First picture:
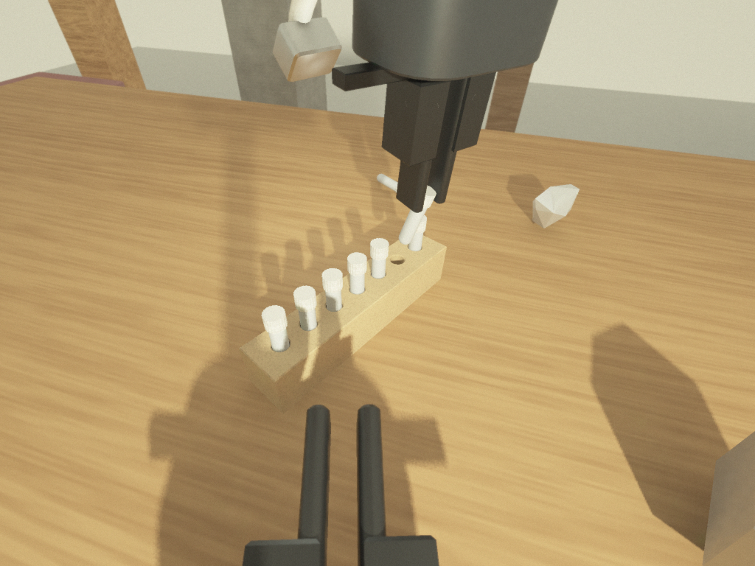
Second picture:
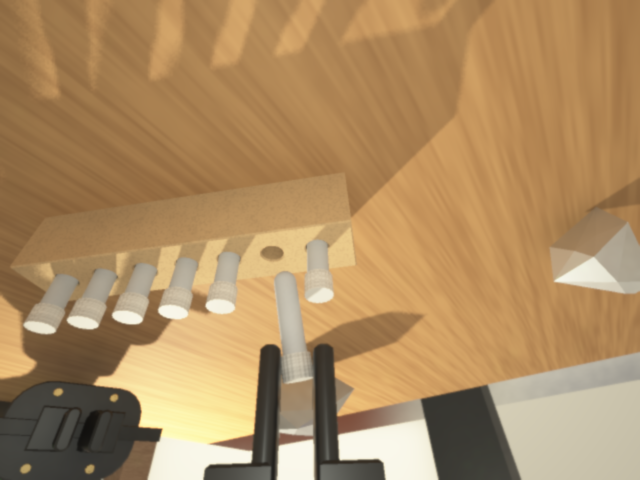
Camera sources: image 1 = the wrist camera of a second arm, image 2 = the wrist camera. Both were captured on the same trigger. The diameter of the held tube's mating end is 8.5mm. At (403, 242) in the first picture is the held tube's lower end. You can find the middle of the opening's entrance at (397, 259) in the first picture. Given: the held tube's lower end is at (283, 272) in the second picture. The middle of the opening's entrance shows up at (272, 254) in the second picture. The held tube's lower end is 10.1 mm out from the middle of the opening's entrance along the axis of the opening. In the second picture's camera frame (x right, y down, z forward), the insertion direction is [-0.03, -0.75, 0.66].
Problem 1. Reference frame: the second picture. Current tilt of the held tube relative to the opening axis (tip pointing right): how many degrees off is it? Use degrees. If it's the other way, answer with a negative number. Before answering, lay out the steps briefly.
Tip at (283, 272)
30 mm back along its center line: (294, 350)
If it were straight, that would be at (280, 346)
The difference has a component of 15.3 px right
At about 2.96 px/mm, that's 15.3 / 2.96 = 5.2 mm
Its rear end leans asin(5.2 / 30) = 10° that way, so its tip points left
So: -10
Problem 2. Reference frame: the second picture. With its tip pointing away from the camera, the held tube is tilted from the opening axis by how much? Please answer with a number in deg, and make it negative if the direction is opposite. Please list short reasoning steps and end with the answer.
If it were straight, the held tube would be seen about 54° from end-on
It's seen about 67° from end-on
Its rear end leans 67 - 54 = 13° farther from the camera, so its tip points closer to the camera
So: -13
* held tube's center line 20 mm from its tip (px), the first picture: (414, 218)
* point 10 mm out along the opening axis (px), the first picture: (398, 246)
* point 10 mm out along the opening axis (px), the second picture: (271, 273)
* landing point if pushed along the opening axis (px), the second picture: (284, 251)
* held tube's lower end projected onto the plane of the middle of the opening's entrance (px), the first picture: (402, 255)
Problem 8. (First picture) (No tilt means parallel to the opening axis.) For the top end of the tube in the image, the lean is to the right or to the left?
right
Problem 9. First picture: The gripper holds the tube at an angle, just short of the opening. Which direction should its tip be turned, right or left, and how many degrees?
Right, 15 degrees
